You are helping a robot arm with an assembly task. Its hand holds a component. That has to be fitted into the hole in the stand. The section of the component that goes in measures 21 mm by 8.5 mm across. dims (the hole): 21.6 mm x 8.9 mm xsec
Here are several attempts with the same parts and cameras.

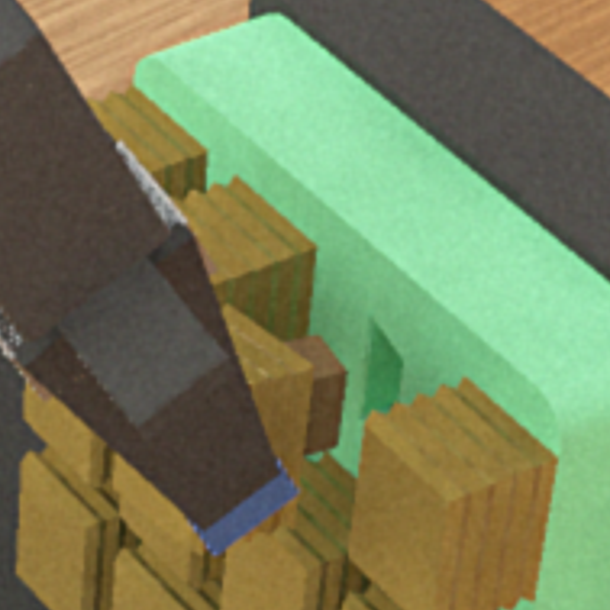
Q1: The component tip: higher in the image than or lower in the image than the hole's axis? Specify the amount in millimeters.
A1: 0.5 mm higher
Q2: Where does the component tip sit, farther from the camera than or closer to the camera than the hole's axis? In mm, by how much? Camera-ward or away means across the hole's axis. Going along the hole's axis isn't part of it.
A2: 2.8 mm closer
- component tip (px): (329, 398)
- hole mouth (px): (380, 381)
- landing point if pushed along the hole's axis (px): (387, 375)

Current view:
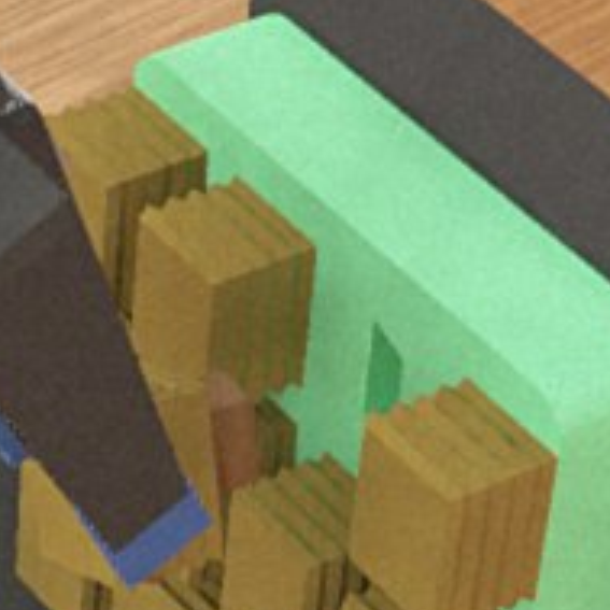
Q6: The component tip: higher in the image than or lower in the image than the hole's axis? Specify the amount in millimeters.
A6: 0.1 mm higher
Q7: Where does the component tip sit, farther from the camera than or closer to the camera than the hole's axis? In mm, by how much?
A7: 2.0 mm closer
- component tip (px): (243, 433)
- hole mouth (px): (380, 381)
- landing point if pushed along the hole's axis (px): (386, 378)

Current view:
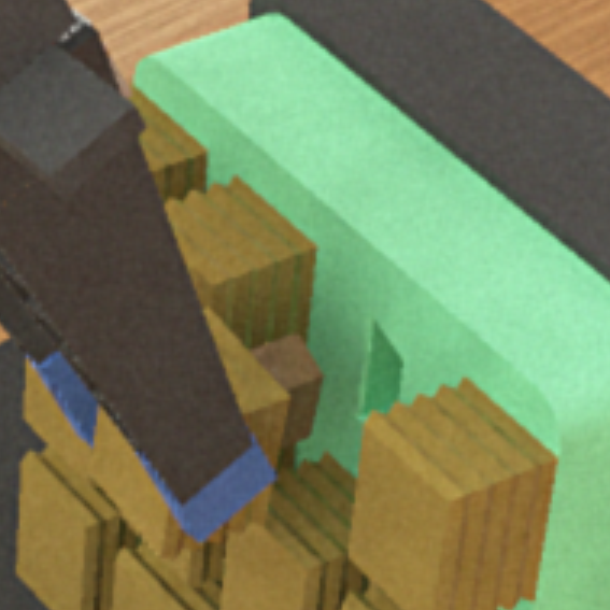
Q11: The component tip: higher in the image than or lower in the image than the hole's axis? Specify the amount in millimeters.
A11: 3.2 mm higher
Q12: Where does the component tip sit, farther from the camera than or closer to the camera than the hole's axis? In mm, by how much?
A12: 9.3 mm farther
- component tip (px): (304, 390)
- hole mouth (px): (380, 381)
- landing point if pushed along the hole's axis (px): (348, 374)

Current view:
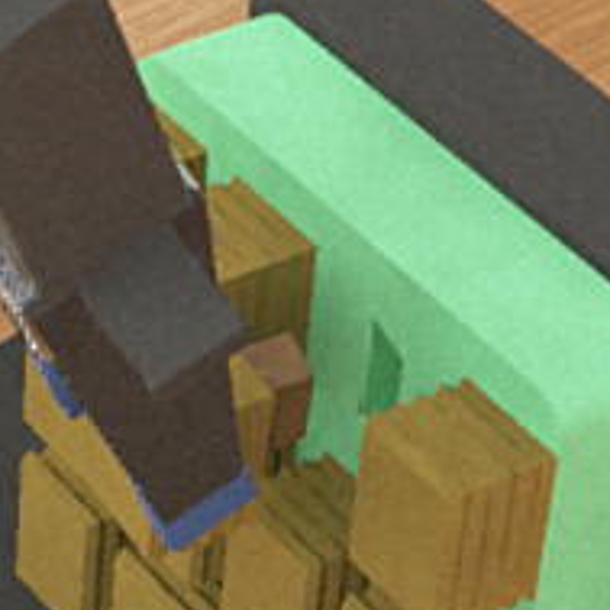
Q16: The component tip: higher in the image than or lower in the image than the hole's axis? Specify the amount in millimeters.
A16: 3.5 mm higher
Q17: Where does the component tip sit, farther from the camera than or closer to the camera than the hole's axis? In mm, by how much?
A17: 2.3 mm farther
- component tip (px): (297, 391)
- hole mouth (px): (380, 381)
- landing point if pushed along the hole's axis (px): (367, 364)
